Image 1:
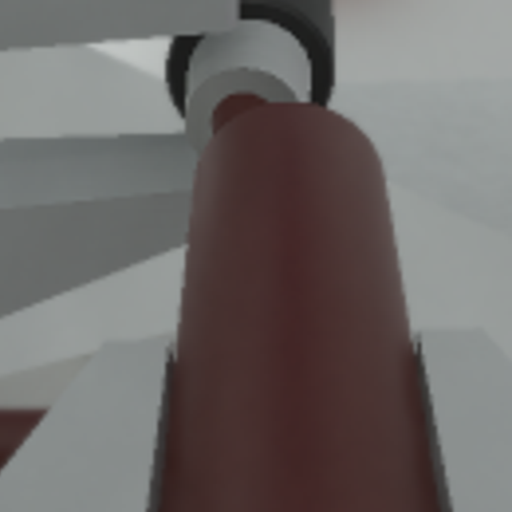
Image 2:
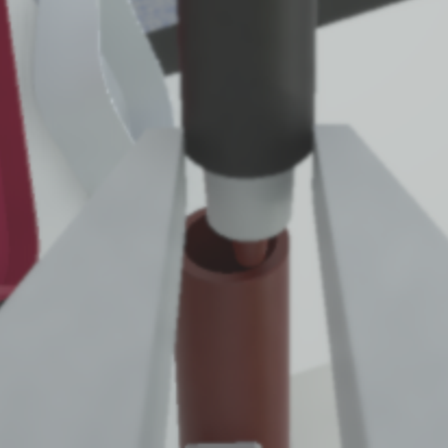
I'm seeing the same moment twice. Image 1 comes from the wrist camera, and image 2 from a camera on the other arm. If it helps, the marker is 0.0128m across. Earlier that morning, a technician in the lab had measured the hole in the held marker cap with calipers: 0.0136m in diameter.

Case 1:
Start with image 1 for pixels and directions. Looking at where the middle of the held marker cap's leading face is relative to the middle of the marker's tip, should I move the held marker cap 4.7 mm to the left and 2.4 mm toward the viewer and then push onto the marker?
Not yet. Tilt the held marker cap's back end 2 deg to the left, pivoting on its leading end. Then make that move, and guide it straight on.
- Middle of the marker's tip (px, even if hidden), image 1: [240, 156]
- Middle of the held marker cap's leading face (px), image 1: [289, 186]
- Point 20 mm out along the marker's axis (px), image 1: [225, 280]
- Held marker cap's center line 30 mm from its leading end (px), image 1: [295, 398]
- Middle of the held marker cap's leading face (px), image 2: [229, 239]
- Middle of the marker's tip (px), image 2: [250, 256]
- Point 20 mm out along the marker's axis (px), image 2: [252, 375]
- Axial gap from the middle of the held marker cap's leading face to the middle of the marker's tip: 0.5 mm
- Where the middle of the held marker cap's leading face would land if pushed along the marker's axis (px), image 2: [229, 236]
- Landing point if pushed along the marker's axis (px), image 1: [289, 184]
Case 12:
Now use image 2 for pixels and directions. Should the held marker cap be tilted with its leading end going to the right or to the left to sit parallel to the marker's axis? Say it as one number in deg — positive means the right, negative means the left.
0
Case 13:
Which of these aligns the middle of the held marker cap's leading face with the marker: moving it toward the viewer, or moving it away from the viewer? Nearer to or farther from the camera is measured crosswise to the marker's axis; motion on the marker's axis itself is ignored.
Toward
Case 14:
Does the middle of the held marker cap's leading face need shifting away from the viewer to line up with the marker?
No
